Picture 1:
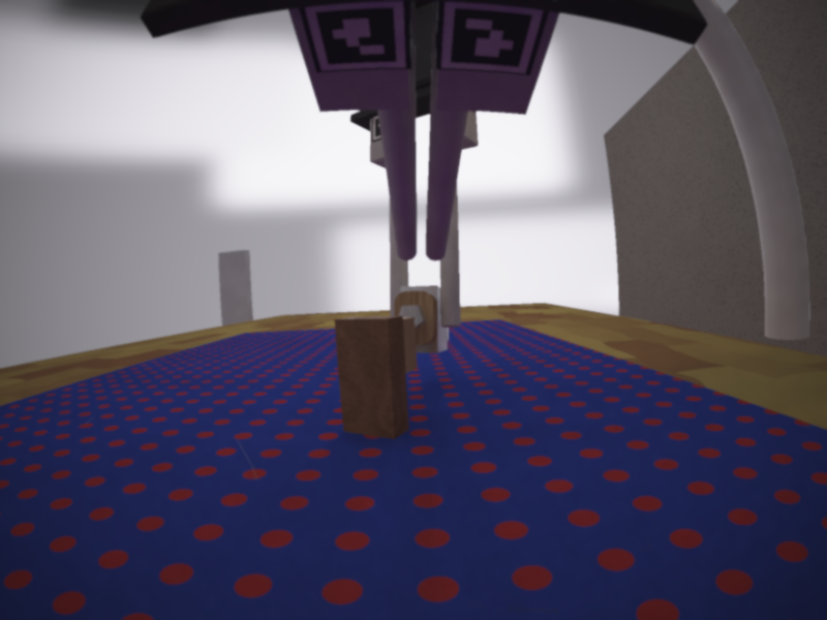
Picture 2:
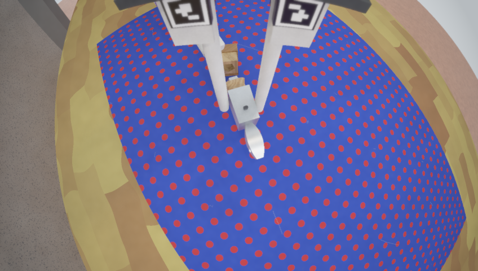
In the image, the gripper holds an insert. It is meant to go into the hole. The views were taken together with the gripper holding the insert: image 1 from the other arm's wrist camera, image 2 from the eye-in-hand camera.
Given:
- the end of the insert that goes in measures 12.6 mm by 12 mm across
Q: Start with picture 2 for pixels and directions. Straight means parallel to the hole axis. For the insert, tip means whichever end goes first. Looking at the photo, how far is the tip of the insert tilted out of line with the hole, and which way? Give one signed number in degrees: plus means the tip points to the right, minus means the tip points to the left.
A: -11.8°
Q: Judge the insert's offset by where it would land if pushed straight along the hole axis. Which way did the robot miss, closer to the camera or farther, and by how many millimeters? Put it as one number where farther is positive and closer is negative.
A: -8.6 mm
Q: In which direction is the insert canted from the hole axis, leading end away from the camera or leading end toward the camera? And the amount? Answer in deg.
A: toward, 8.7°
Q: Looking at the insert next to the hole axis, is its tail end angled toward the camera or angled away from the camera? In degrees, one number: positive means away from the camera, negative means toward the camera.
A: +8.7
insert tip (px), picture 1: (409, 316)
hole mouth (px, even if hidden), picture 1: (393, 342)
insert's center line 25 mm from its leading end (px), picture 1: (423, 320)
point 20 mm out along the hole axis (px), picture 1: (416, 336)
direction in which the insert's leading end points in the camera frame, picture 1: [-0.25, -0.08, -0.96]
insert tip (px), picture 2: (232, 79)
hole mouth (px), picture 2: (228, 67)
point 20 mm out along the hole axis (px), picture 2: (229, 83)
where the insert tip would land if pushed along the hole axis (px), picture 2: (230, 62)
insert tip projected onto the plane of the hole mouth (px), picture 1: (385, 321)
